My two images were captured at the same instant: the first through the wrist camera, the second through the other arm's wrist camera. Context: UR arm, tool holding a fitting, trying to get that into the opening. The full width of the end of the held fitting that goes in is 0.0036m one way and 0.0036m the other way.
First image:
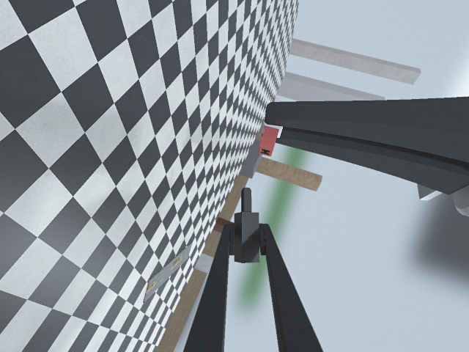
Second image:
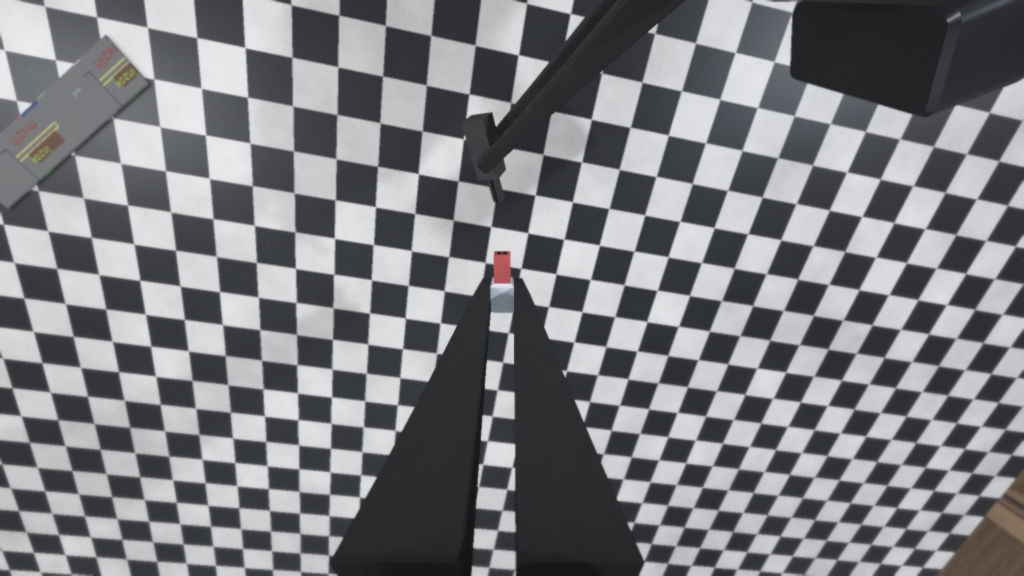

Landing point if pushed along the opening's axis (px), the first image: (257, 150)
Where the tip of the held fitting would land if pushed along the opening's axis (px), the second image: (500, 250)

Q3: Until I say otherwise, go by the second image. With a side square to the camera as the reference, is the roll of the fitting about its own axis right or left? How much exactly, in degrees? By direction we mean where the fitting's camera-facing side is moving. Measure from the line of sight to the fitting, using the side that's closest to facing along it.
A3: Unclear from this view: probably between 60° left and 7° left. A closer look or another angle would help.

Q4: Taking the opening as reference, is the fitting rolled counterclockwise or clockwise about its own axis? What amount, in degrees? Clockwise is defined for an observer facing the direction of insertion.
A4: Unclear from this view: probably between 50° clockwise and 18° clockwise. I'd look again from closer, or from another side.
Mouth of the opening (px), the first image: (265, 151)
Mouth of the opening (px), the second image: (502, 252)
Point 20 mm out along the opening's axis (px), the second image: (501, 204)
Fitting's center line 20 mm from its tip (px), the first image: (246, 232)

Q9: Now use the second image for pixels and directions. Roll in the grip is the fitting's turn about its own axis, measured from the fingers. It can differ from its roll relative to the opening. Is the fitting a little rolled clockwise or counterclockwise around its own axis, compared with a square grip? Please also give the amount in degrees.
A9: Hard to tell from this view: probably between 31° clockwise and 1° counterclockwise. I'd look again from closer, or from another side.
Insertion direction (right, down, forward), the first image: [0.28, -0.87, 0.41]
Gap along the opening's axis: 21 mm

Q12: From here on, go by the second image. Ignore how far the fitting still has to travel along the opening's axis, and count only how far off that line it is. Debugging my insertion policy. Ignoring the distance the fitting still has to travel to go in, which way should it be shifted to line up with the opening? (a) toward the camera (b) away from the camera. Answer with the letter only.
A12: a

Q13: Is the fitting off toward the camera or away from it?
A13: away
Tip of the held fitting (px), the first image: (246, 187)
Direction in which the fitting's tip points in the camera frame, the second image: [0.22, 0.74, 0.63]
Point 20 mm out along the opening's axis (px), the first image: (254, 188)

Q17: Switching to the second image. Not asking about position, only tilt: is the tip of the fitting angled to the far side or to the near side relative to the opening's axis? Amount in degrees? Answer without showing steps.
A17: 16° to the far side

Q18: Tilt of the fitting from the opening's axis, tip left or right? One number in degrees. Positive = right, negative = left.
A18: 13
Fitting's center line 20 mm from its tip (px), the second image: (486, 153)

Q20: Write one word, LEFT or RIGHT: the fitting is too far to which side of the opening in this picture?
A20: LEFT

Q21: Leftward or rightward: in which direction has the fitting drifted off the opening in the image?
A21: Leftward
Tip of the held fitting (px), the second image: (499, 201)

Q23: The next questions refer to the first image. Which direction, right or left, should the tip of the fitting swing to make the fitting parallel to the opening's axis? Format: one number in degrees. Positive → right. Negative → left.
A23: 17

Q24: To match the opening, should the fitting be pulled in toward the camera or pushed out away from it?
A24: Pulled in

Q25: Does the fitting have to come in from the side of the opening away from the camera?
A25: Yes
